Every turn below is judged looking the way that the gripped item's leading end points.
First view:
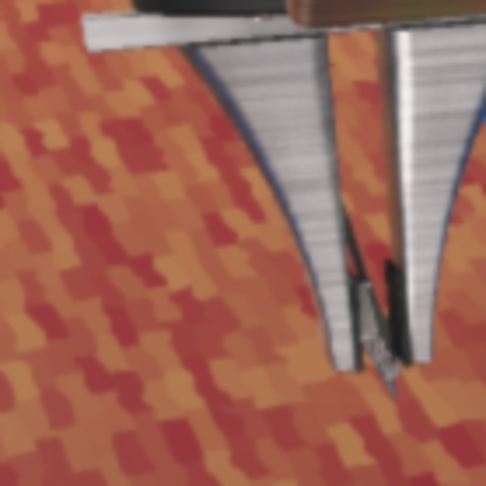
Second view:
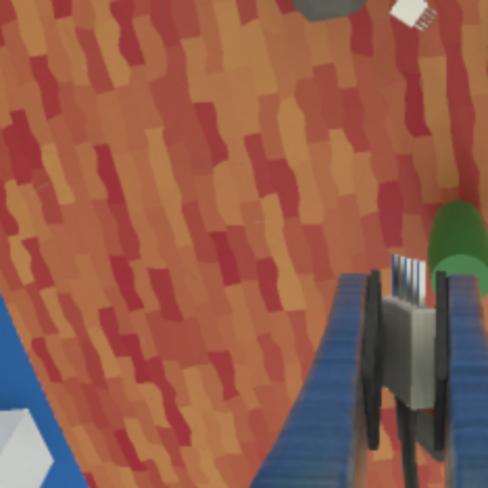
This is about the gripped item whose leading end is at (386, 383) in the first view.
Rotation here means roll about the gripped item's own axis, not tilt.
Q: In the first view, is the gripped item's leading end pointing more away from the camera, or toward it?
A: Toward
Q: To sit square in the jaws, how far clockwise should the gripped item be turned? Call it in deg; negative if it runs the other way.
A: -20
